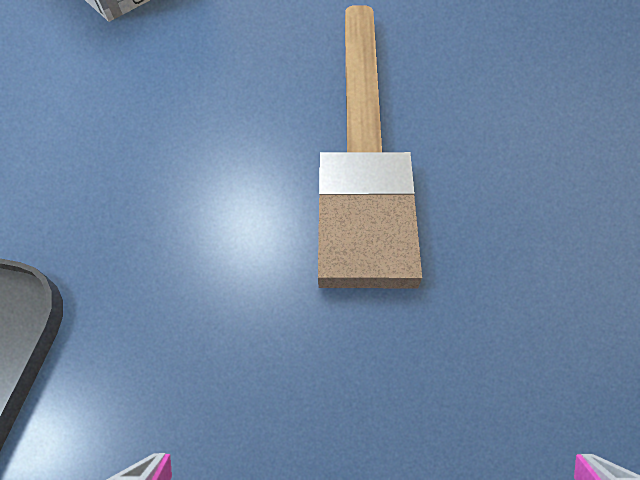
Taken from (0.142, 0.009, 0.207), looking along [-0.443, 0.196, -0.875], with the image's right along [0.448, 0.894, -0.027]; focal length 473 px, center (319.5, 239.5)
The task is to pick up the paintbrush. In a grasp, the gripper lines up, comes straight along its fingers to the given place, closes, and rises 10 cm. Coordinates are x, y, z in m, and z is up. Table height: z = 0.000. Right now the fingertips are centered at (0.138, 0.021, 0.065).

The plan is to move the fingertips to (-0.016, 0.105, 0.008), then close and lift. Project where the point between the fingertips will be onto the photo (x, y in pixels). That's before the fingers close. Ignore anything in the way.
(357, 122)

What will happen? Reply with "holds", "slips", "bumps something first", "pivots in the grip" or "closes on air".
holds
